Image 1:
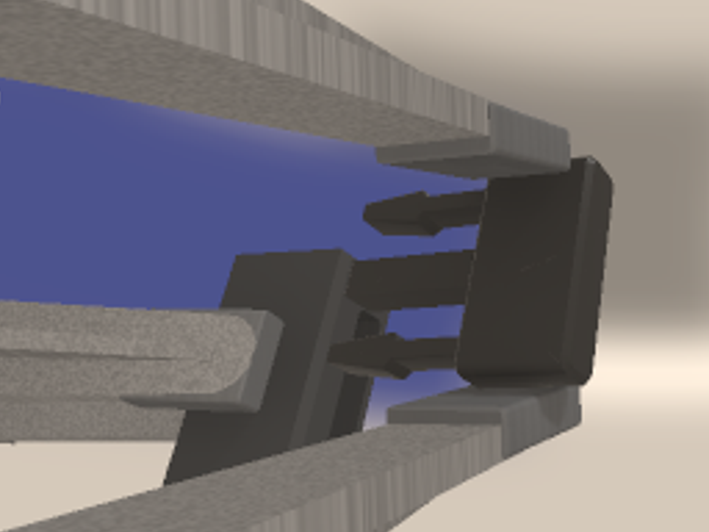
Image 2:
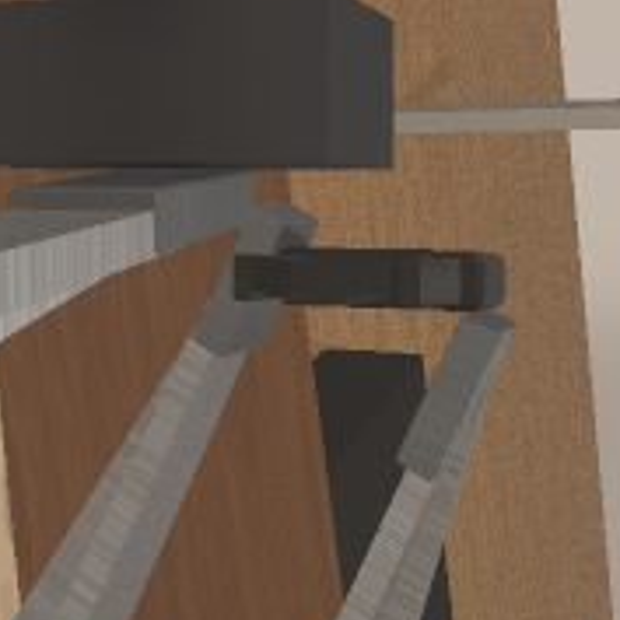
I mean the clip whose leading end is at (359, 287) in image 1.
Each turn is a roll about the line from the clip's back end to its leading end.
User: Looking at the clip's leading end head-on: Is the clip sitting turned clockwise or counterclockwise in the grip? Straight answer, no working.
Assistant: counterclockwise
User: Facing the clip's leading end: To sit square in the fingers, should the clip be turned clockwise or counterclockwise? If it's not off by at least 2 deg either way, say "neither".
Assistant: clockwise
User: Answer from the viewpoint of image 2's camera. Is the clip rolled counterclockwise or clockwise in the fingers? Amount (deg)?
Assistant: 25.4 deg counterclockwise
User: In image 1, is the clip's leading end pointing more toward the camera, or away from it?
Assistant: away
